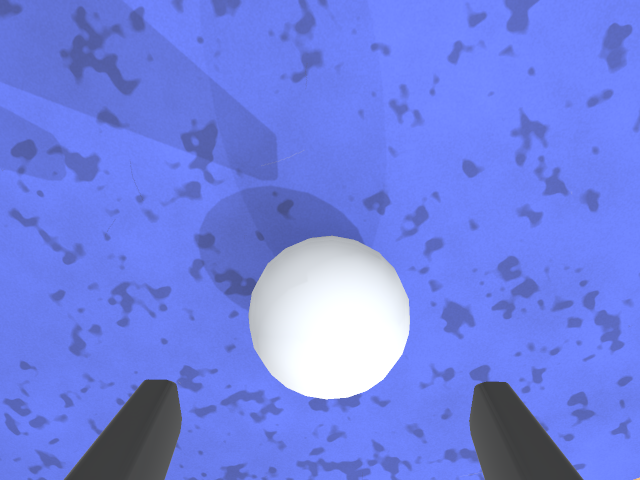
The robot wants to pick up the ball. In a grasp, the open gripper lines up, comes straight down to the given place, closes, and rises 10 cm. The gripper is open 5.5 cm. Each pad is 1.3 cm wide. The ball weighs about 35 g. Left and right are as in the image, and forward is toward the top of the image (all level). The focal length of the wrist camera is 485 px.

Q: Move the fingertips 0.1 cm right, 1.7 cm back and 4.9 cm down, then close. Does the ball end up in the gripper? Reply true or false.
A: true
